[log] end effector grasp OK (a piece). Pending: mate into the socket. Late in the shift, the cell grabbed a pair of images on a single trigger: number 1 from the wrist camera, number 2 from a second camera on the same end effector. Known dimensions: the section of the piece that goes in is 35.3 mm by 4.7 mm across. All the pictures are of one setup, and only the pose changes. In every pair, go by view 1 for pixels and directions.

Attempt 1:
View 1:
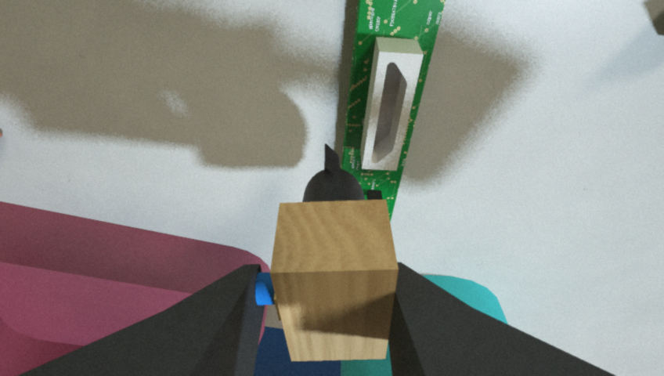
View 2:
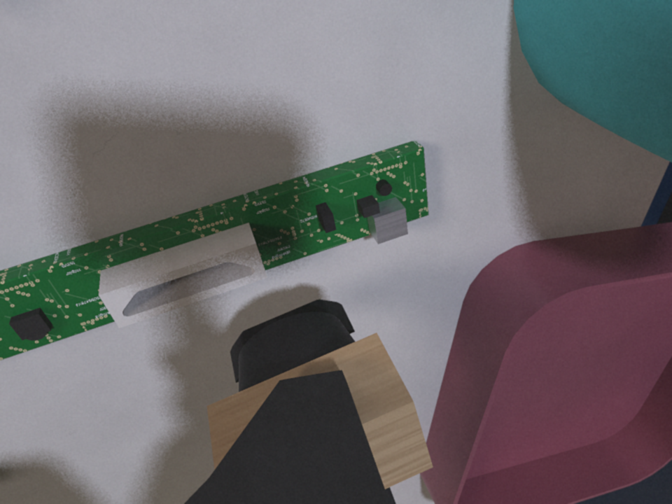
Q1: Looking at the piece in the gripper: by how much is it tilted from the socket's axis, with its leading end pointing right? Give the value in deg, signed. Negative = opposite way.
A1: -1

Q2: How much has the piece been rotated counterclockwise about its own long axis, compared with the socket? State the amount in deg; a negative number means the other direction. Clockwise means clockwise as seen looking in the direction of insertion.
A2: 5

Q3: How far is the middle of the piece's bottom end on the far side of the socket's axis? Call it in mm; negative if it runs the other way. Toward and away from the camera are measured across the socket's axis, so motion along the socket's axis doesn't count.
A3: 18.7

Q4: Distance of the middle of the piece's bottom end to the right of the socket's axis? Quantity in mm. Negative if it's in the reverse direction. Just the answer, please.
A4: -20.4

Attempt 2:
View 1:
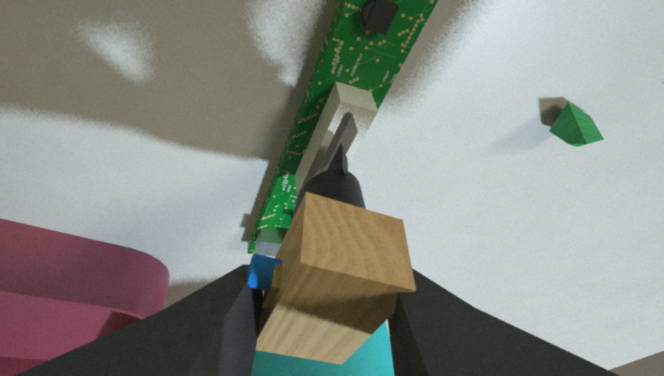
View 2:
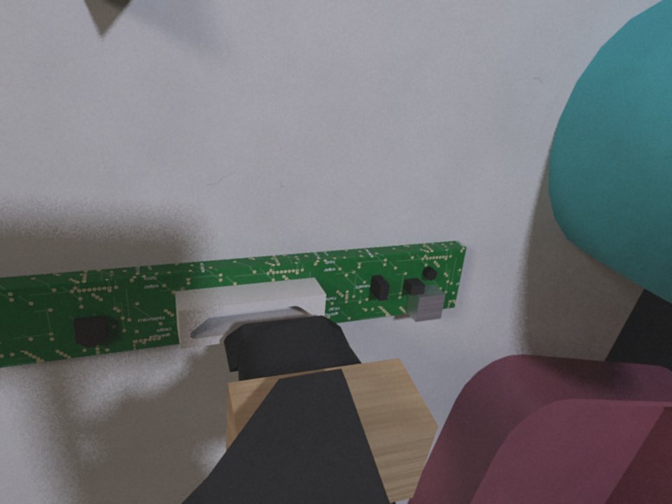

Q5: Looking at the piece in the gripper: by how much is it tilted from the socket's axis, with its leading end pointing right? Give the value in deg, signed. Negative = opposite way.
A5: 7

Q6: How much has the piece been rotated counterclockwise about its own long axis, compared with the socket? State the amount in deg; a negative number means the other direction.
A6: 0

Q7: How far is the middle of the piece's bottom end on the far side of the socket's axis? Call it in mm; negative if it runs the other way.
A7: 6.6

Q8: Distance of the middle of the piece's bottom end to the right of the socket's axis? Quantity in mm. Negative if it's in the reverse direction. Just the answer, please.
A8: -3.4

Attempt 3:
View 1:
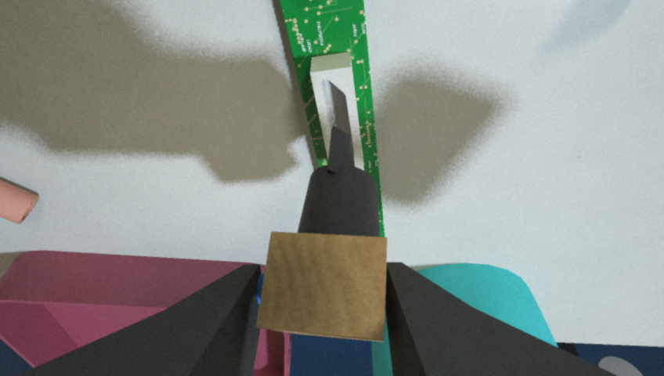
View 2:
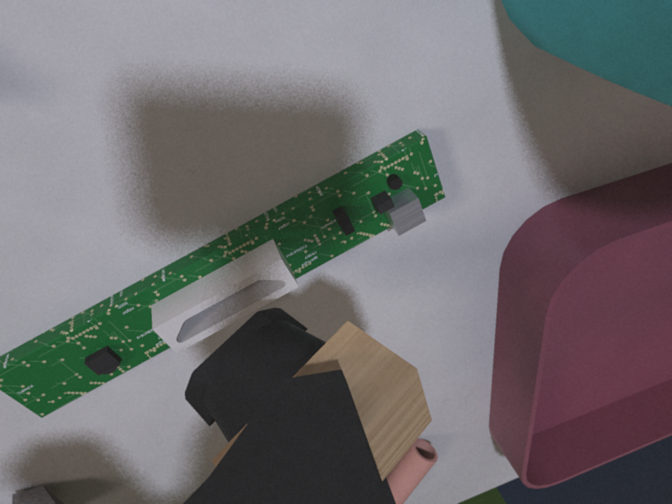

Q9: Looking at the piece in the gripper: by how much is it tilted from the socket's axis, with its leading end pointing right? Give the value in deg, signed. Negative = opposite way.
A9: 6

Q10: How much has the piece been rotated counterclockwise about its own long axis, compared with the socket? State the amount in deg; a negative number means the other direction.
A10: -3

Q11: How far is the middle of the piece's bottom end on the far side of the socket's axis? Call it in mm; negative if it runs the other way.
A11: -1.6

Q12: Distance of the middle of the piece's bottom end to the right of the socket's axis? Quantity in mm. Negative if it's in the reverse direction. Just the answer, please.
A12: 1.7

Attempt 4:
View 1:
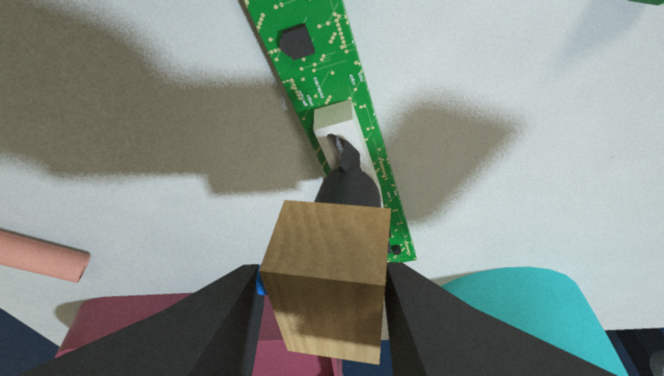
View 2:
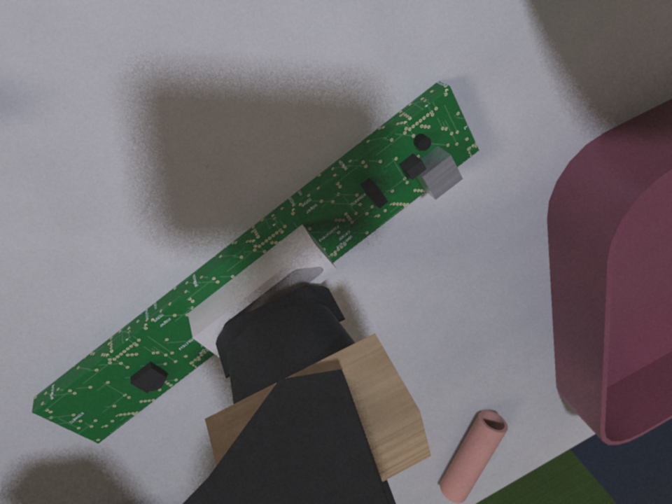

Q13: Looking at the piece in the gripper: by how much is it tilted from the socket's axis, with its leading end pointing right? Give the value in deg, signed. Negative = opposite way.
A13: 10

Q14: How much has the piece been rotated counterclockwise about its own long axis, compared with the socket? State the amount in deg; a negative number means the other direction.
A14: -15

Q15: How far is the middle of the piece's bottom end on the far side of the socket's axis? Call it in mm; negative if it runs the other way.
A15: 0.2

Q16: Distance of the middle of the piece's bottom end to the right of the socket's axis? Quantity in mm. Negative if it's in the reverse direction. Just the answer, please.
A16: 0.5
